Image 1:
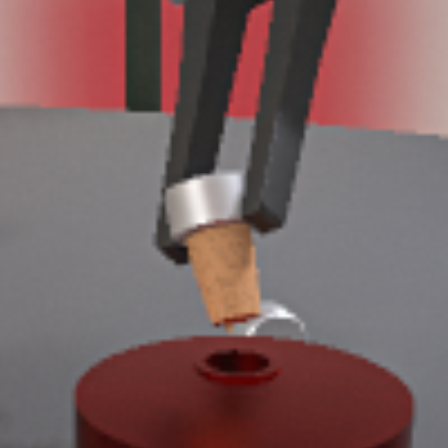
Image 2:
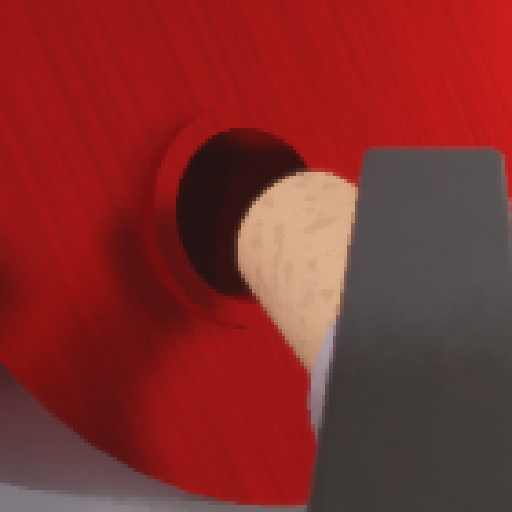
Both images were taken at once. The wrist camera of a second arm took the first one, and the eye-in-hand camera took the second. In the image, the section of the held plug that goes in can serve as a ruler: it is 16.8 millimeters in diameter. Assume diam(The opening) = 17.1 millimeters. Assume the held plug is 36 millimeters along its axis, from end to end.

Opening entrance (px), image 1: [237, 362]
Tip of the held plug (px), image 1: [236, 319]
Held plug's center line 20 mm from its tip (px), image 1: [220, 244]
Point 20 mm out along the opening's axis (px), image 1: [239, 287]
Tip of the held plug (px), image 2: [301, 236]
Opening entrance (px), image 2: [252, 214]
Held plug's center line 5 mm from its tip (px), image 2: [327, 260]
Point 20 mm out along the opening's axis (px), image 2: [379, 191]
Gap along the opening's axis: 10.2 mm
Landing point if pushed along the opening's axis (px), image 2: [239, 246]
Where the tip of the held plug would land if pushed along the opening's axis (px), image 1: [235, 357]
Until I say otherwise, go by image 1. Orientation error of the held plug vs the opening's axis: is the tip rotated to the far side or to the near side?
Near side
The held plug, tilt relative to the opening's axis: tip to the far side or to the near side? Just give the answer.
Near side
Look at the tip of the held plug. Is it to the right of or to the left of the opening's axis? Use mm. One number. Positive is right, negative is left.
-0.5
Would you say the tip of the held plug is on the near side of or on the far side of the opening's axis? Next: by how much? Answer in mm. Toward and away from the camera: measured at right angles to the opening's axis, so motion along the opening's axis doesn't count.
3.4 mm to the far side
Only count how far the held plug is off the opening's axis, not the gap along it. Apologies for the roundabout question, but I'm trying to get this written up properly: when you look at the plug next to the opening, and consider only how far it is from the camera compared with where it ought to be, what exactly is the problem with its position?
It's too far from the camera
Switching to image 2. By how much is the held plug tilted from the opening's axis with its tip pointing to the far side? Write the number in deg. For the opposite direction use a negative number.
10
